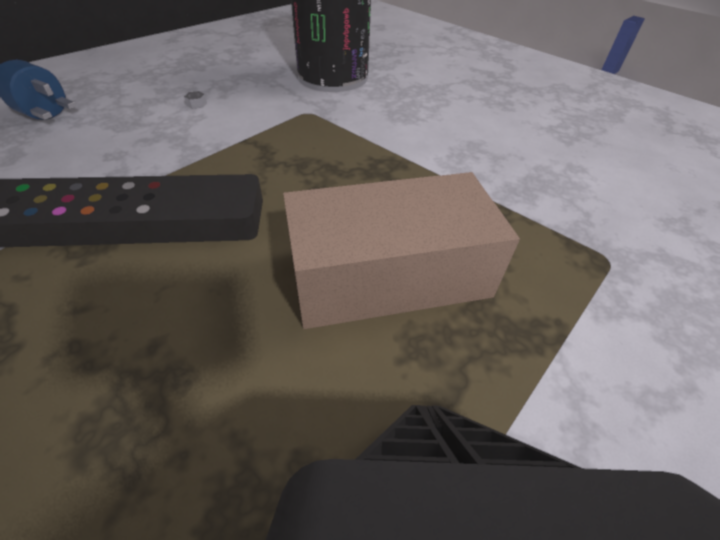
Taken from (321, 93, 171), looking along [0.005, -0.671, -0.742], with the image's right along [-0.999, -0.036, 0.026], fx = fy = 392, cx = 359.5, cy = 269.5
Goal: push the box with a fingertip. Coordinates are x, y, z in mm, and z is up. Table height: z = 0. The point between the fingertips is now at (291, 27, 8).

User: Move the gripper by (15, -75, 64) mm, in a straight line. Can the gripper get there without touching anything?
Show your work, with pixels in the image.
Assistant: Path of the gripper's tip: (425, 415) to (399, 183)
Height above the table: 8 mm to 72 mm
Nothing is in the way.
Answer: Yes.

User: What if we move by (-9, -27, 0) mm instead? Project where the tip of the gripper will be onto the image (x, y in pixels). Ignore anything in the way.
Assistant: (440, 358)

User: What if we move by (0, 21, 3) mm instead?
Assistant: (431, 467)

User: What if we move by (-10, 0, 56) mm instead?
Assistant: (482, 347)

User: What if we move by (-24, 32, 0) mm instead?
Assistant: (498, 505)
